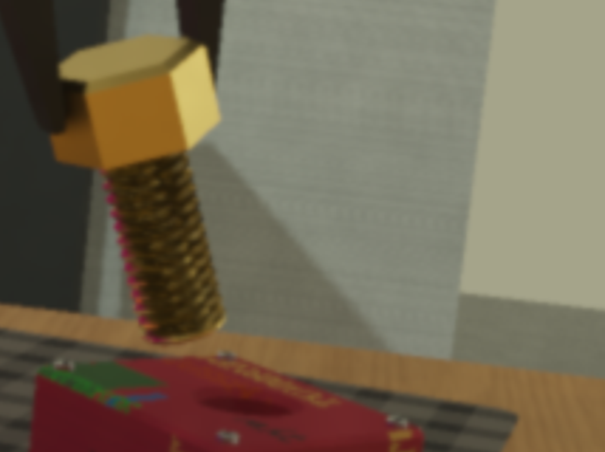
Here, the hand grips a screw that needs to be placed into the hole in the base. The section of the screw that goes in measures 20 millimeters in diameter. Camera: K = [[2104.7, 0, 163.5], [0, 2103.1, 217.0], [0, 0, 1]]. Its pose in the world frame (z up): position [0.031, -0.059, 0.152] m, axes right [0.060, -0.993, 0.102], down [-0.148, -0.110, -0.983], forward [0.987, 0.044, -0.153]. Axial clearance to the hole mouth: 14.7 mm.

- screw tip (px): [183, 327]
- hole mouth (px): [246, 401]
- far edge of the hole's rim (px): [247, 389]
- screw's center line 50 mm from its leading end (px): [132, 114]
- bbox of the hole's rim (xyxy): [198, 388, 295, 413]
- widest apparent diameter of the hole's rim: 97 px
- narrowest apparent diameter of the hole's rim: 23 px
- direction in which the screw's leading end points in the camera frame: [0.22, 0.92, 0.32]
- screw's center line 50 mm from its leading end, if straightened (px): [207, 102]
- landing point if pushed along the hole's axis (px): [176, 392]

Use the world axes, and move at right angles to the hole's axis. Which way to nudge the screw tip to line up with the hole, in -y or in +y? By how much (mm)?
-y, 15.6 mm

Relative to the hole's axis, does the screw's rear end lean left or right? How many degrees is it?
left, 18.0°

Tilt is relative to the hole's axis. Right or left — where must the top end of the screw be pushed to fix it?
It must be pushed to the right.

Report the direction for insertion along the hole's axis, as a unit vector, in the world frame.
[0.00, 0.00, -1.00]

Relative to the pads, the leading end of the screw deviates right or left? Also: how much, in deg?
right, 6.7°

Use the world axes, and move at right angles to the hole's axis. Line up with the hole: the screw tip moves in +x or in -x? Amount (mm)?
Can't tell exactly from this view: somewhere between 2.0 mm -x and 9.0 mm +x. A closer look or another angle would help.

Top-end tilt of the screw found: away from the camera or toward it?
The top end is tilted 11.2° toward the camera.

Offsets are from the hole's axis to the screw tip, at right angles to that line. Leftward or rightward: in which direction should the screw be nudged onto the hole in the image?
Rightward

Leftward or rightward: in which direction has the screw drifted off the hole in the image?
Leftward

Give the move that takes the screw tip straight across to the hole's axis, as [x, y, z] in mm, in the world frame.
[-0.7, -15.6, 0.0]

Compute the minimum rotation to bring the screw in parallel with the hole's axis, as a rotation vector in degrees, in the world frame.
[18, 11, 0]

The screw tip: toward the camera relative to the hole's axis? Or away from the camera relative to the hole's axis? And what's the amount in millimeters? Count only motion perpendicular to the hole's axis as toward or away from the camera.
Can't tell exactly from this view: probably between 9.0 mm toward and 3.0 mm away. I'd look again from closer, or from another side.
